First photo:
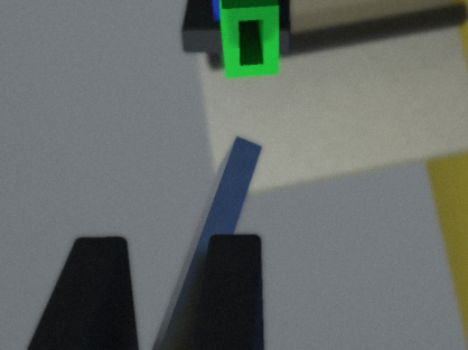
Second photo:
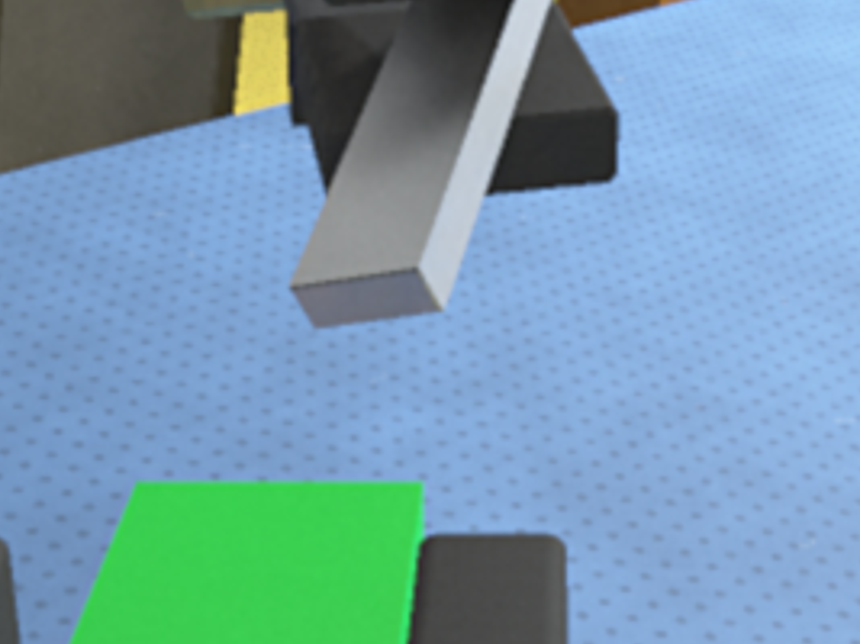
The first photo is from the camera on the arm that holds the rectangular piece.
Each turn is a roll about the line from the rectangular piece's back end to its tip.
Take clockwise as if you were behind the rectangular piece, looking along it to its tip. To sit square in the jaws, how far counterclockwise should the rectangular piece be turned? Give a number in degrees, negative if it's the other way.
20

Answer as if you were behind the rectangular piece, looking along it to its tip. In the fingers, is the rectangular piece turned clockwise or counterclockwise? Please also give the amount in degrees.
clockwise, 20°

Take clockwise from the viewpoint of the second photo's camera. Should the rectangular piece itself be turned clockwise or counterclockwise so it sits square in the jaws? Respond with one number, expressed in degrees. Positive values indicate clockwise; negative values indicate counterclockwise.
20

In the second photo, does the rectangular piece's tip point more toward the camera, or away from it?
toward
